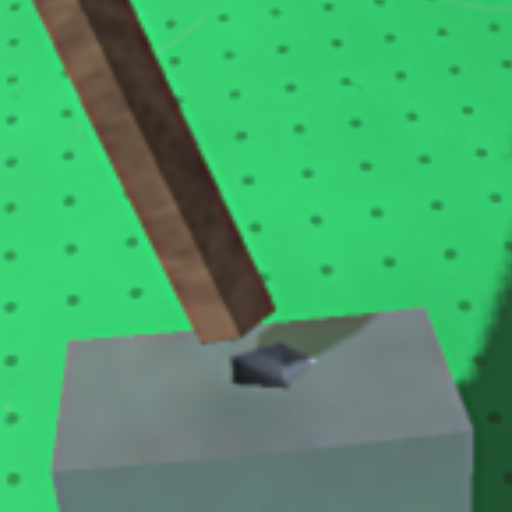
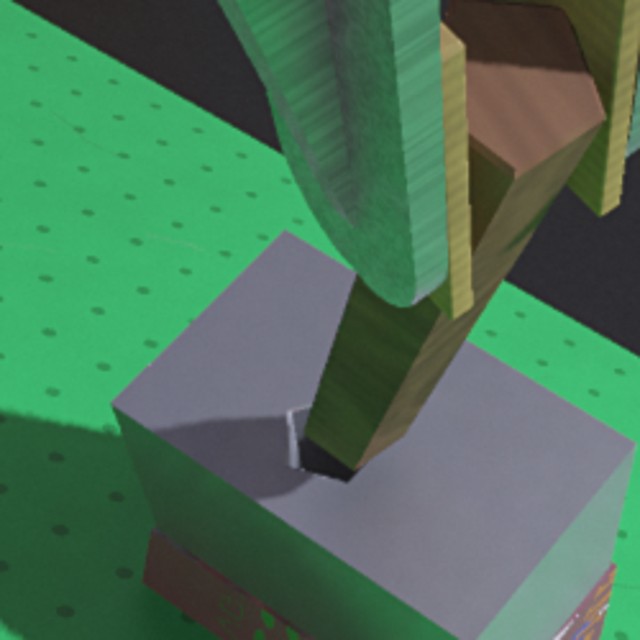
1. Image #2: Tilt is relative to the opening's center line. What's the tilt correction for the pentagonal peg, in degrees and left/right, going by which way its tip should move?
8° right

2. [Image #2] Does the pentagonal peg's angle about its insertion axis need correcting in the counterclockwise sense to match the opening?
Yes.

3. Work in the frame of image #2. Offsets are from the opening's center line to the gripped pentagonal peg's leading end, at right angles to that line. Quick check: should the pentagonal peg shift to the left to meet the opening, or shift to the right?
It should shift to the left.

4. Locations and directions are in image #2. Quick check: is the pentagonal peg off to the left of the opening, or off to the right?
It's off to the right.

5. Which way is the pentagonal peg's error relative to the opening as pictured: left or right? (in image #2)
Right

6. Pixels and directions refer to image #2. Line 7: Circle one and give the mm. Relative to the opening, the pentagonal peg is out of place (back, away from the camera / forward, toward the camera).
Forward, toward the camera, 3 mm

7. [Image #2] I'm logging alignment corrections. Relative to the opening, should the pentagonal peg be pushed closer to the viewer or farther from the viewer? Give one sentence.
It should be pushed farther from the viewer.

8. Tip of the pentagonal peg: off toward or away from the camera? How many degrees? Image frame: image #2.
Away, 20°
